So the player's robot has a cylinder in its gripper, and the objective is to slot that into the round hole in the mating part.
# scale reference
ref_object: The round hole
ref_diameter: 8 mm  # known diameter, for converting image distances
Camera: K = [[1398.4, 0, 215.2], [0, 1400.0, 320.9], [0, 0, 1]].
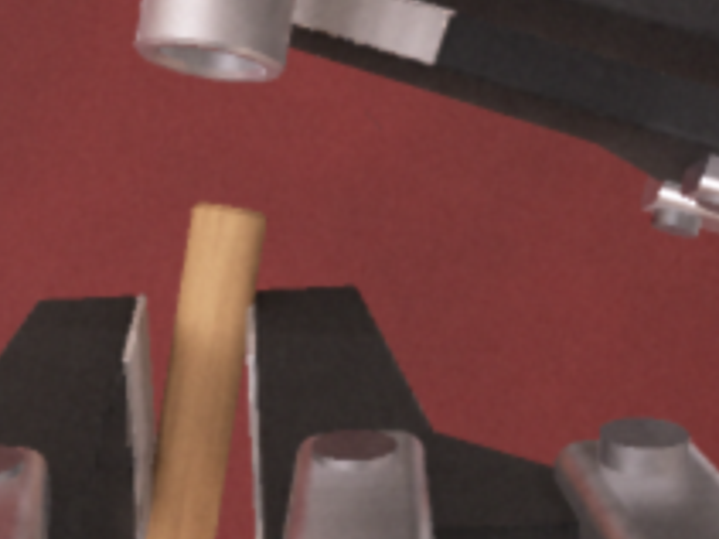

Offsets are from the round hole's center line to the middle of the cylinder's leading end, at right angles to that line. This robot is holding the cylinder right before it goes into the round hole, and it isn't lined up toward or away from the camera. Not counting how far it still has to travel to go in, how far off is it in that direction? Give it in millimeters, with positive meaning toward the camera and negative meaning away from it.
-4.5 mm

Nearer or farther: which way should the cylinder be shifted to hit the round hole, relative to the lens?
Nearer

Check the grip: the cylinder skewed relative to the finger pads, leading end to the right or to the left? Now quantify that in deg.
12° right

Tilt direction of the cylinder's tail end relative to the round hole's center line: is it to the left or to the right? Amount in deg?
0°
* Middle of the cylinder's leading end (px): [230, 207]
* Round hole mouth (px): [208, 63]
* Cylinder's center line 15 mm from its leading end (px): [201, 390]
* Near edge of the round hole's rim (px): [209, 51]
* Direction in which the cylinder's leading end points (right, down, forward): [0.16, -0.99, -0.06]
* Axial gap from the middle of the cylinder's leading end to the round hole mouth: 10.3 mm
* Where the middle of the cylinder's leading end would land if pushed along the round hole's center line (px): [251, 83]
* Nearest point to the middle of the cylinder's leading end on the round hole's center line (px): [187, 193]
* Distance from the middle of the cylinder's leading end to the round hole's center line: 5.7 mm
